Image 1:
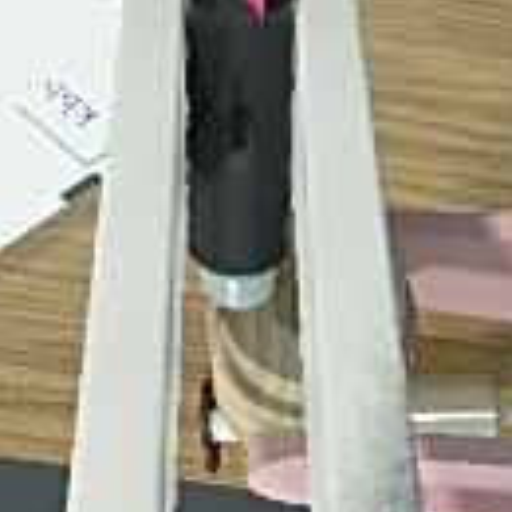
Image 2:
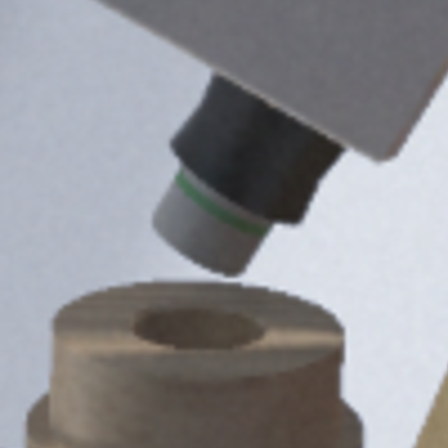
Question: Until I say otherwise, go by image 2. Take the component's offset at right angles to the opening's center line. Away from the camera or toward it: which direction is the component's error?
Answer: Away from the camera.
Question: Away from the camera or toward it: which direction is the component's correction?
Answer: Toward the camera.
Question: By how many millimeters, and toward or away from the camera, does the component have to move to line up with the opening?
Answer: 7.4 mm toward the camera.
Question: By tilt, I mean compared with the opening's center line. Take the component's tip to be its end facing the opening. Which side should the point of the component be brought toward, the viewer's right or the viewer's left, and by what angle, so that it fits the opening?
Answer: The viewer's right, 29°
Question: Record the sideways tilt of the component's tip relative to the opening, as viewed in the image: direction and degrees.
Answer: Left, 29°
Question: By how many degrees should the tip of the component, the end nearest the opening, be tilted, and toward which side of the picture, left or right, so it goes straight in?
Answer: 29° to the right
